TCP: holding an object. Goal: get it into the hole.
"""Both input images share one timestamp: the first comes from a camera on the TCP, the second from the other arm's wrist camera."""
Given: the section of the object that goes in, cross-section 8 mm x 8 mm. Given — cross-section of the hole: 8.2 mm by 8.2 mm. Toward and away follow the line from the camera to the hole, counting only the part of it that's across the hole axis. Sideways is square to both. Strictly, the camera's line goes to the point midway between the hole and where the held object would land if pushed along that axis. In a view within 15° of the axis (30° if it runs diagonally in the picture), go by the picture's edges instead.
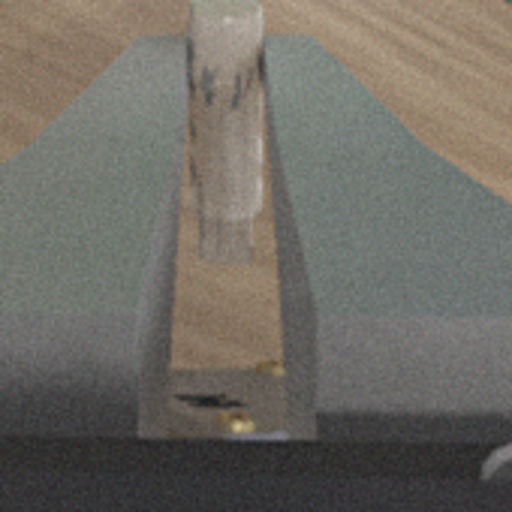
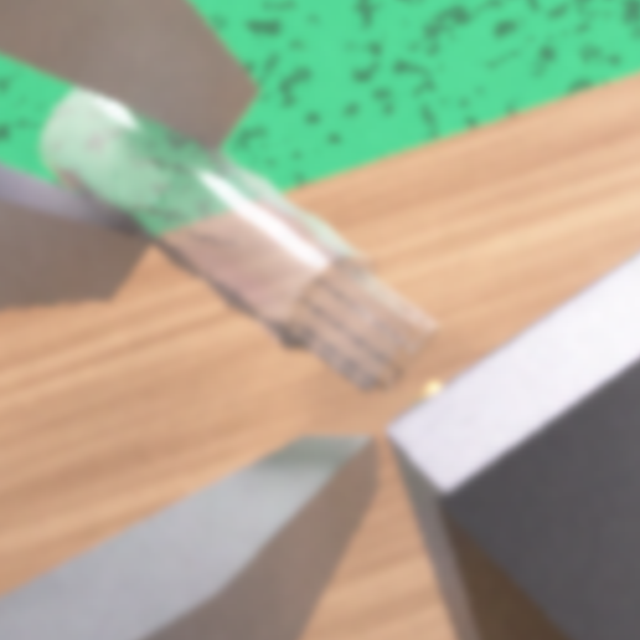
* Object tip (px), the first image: (226, 253)
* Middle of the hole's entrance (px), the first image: (209, 400)
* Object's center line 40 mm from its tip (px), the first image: (225, 6)
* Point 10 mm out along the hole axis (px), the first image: (213, 333)
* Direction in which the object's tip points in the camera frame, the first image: [0.02, 0.97, 0.23]
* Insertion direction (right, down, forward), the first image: [-0.07, 0.99, -0.13]
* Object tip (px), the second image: (405, 360)
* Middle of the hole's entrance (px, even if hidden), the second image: (516, 499)
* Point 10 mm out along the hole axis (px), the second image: (449, 433)
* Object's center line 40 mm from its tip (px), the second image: (93, 128)
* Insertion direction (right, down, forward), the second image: [0.64, 0.55, -0.53]
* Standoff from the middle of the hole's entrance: 22 mm
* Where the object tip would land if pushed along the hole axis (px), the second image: (546, 496)
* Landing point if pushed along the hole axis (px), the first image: (218, 396)
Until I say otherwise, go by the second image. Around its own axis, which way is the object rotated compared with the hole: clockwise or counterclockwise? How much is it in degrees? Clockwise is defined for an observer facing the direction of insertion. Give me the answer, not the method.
Clockwise, 32°
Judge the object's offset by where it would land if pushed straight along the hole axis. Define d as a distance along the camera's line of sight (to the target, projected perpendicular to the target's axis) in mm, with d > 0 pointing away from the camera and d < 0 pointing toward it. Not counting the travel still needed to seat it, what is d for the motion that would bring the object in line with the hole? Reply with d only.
-3
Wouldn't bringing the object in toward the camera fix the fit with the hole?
Yes
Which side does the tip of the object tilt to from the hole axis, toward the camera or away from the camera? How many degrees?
Away, 20°
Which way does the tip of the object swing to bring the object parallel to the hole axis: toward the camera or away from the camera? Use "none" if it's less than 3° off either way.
Toward
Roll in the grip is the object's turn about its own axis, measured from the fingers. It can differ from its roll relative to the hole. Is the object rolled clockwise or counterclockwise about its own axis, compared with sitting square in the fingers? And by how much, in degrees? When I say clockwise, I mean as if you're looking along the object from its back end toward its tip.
Clockwise, 3°
